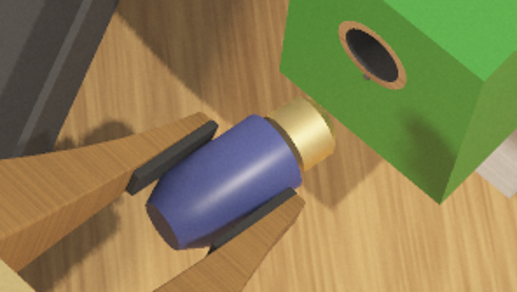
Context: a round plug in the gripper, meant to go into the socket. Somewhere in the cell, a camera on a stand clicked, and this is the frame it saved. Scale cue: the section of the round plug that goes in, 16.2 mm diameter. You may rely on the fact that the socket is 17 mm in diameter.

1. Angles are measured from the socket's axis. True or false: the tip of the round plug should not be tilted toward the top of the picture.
False
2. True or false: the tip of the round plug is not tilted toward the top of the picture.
True
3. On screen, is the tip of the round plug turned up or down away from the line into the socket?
down
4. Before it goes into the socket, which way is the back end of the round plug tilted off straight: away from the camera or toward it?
The back end is tilted 2° away from the camera.
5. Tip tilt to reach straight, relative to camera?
2° away from the camera.
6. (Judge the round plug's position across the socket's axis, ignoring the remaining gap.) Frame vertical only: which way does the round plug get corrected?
Toward the top
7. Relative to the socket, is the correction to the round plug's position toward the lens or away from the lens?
Away from the lens
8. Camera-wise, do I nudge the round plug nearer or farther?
farther
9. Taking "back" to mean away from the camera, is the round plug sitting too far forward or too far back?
too far forward
